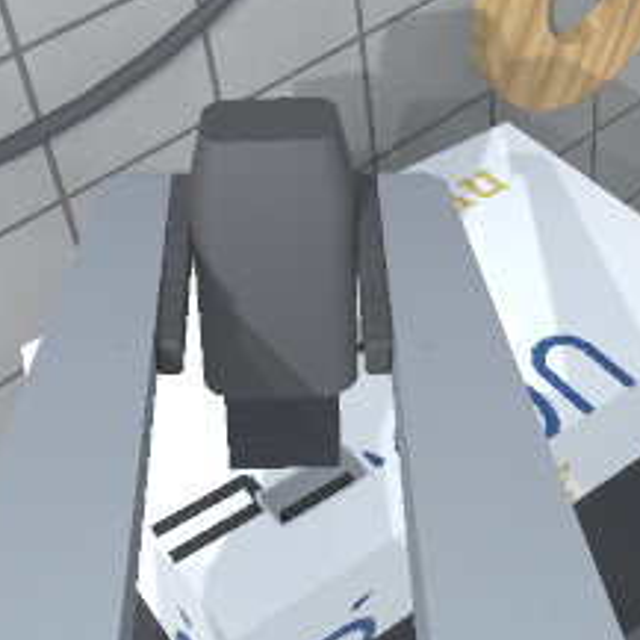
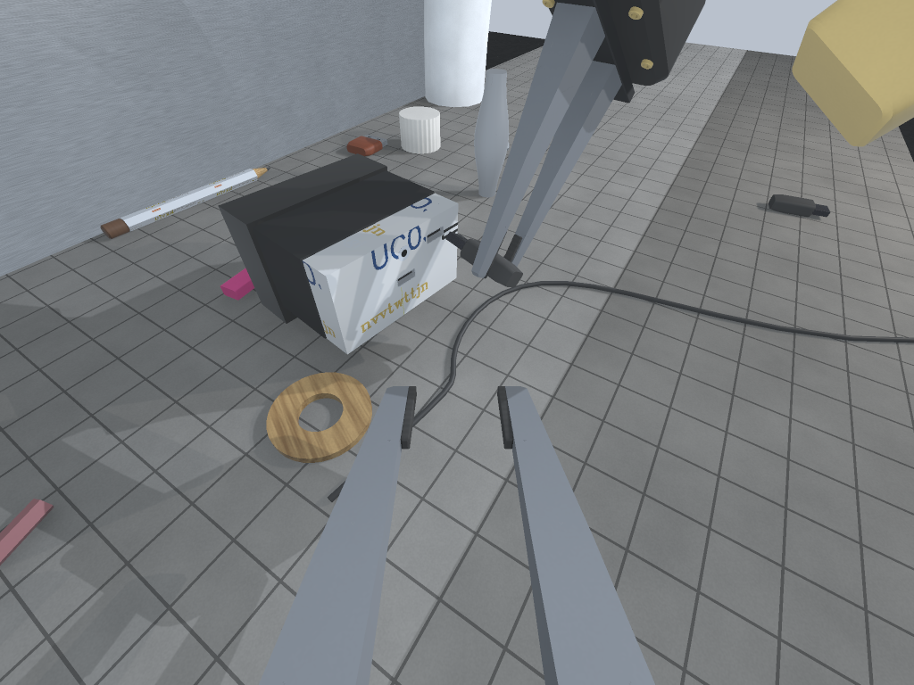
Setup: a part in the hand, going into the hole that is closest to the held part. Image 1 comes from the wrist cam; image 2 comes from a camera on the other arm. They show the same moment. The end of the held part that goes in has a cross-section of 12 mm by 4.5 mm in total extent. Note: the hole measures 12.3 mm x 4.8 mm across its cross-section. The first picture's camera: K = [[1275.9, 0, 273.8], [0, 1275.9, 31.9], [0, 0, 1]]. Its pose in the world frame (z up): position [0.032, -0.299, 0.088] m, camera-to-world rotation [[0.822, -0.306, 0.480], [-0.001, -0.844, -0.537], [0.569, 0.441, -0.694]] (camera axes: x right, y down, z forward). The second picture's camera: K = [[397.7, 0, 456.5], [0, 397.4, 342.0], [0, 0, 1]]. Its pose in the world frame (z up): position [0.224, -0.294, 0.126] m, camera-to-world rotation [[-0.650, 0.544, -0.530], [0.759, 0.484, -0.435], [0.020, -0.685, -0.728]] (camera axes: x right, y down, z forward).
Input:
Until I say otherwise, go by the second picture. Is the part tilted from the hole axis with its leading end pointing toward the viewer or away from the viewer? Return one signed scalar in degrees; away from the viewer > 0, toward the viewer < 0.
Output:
-3
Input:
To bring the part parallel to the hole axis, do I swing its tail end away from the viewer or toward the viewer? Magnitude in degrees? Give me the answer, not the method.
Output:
Toward, 3°
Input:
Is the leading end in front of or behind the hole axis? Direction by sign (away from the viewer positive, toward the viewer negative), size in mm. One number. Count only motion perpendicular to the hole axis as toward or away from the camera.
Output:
3
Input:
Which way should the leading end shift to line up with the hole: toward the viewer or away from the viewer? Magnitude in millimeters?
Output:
Toward, 3 mm
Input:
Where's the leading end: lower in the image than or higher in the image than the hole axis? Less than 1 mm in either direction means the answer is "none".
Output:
Higher
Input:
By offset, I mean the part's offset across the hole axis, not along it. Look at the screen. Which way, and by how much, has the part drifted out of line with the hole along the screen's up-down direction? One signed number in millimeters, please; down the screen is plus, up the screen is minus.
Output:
-3 mm
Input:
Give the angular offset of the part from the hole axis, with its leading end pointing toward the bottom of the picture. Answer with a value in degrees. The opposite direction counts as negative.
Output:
-8
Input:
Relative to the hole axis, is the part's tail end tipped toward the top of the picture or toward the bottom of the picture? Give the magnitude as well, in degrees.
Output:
Down, 8°
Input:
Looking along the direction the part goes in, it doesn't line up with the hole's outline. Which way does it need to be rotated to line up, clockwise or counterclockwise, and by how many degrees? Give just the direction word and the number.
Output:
counterclockwise 35
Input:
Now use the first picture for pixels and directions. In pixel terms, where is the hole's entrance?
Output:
[313, 484]
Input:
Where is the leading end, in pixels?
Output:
[285, 454]
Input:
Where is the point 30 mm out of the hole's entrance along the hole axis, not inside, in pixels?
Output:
[318, 291]
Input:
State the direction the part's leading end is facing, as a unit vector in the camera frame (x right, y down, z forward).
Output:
[0.04, 0.91, 0.42]
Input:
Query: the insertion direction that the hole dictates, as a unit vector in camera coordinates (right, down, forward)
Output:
[0.00, 0.84, 0.54]
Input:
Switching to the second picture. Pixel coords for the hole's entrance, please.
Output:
[435, 234]
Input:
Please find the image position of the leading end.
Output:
[453, 236]
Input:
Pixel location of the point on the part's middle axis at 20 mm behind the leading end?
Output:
[481, 256]
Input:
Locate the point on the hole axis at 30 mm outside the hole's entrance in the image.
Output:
[480, 257]
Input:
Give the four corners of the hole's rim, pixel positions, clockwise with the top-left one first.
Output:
[427, 235], [443, 226], [443, 234], [427, 243]
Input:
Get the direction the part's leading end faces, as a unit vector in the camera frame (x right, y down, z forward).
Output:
[-0.72, -0.60, 0.36]
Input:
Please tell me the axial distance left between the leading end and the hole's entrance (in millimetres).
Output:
9 mm
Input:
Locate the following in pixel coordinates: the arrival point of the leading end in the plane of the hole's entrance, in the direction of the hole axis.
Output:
[440, 230]
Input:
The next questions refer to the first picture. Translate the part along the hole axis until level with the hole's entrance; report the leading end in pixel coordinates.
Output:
[284, 506]
